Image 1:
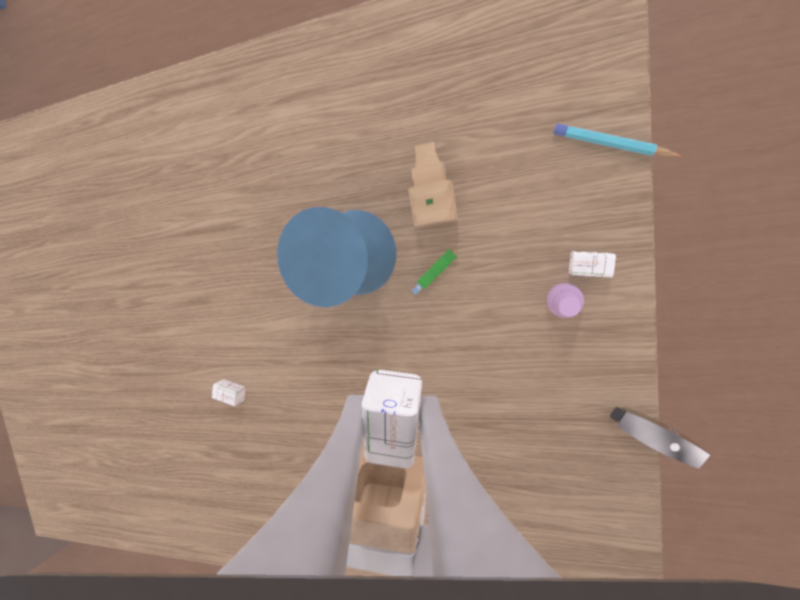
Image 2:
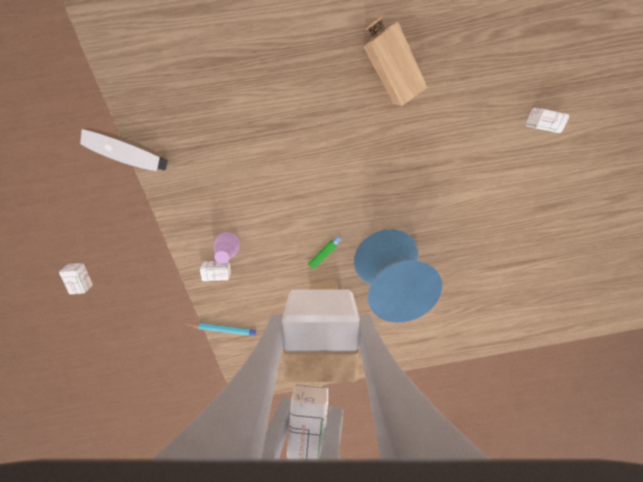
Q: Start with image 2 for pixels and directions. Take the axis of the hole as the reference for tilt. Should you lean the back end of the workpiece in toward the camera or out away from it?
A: away
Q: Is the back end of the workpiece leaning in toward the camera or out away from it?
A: toward
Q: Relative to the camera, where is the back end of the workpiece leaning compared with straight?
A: Toward the camera
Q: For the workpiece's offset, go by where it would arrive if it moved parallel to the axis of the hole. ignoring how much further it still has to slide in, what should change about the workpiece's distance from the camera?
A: make it closer
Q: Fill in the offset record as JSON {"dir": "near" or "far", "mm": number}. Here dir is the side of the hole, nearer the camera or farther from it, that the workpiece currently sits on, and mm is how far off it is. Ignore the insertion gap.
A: {"dir": "far", "mm": 1}
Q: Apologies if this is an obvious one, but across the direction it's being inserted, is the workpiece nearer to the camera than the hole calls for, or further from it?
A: further
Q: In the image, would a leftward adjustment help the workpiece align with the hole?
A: No
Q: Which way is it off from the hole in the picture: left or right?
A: Left
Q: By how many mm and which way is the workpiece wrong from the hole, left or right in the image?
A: 5 mm left
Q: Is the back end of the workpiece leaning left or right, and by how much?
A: Left, 5°
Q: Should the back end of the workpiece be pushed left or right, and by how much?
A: Right, 5°
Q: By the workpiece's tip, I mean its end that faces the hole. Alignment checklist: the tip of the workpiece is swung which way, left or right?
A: right
